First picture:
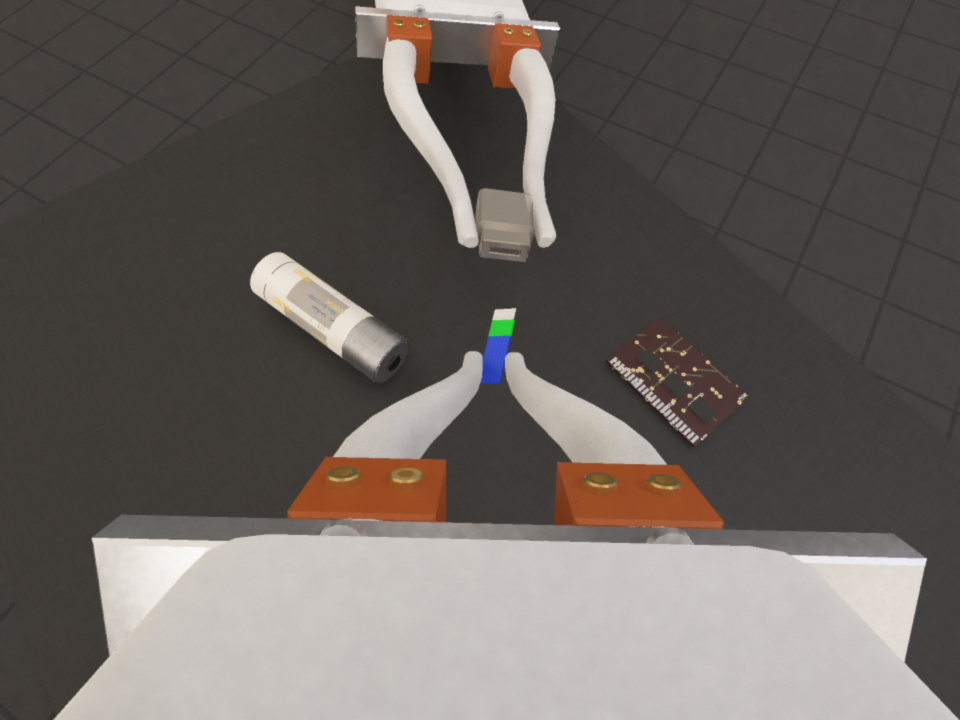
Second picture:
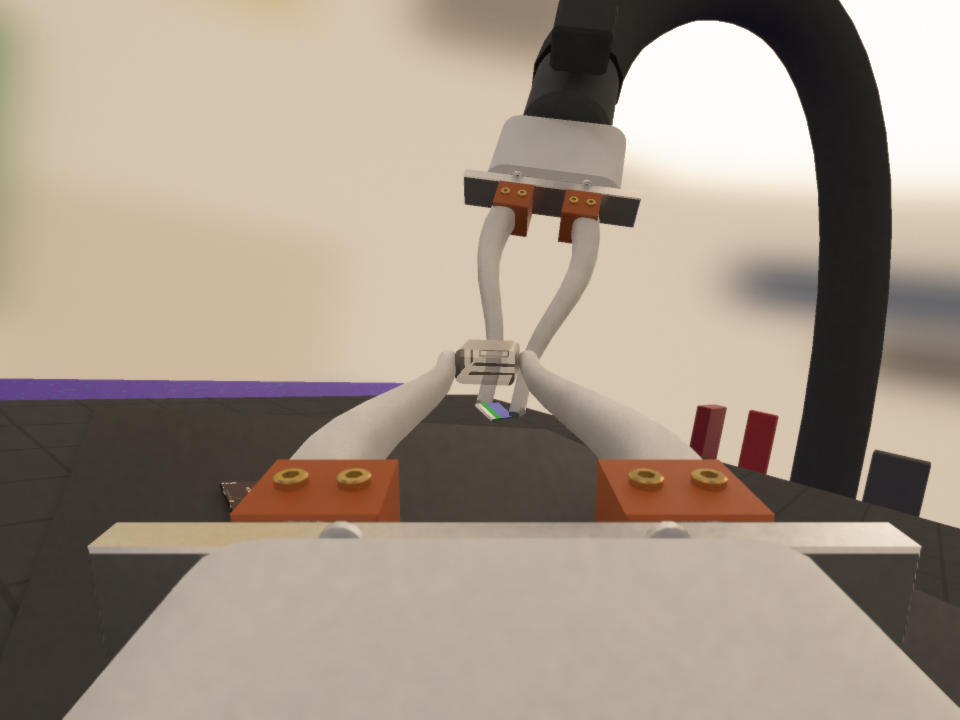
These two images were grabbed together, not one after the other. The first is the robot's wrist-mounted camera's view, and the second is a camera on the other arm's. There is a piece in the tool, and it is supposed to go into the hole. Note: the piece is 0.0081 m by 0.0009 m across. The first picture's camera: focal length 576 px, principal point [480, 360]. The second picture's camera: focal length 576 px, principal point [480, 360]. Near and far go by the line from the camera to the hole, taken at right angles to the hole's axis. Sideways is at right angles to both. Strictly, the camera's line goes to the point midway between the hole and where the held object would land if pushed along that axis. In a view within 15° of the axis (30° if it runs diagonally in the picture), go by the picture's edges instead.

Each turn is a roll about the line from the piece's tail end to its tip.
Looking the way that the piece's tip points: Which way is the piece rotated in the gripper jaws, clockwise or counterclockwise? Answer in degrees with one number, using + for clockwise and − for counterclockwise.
-30
